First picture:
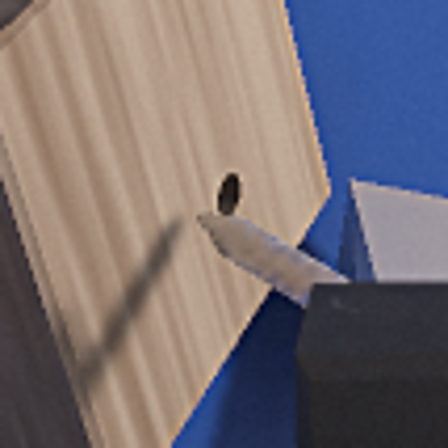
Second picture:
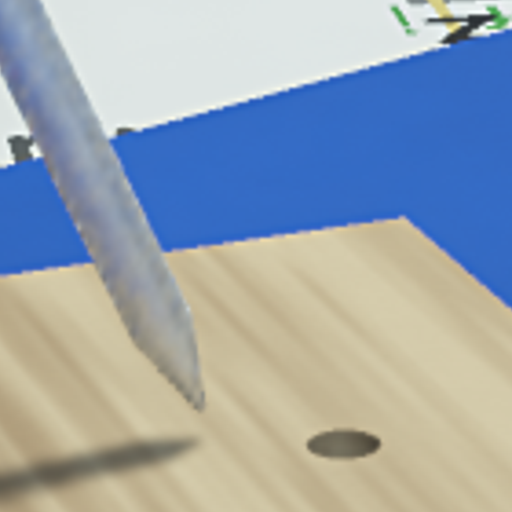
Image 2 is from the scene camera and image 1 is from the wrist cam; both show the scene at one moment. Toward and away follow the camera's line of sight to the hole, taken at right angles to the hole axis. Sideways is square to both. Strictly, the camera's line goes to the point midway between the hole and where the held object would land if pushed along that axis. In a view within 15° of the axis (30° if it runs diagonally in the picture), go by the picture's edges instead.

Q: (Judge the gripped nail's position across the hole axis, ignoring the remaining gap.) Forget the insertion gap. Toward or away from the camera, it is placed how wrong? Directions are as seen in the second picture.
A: Too far away from the camera
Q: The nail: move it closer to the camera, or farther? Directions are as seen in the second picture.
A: Closer
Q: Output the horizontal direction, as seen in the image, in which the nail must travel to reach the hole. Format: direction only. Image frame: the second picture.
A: right
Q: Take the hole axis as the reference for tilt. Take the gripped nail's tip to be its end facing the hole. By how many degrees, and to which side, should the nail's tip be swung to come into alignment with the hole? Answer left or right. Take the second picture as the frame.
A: 21 degrees, left
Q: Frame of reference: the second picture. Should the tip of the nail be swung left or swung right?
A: It should be swung left.
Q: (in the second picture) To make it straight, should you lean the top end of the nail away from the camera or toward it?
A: away
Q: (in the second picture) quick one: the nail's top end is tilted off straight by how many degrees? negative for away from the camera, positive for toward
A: +4°
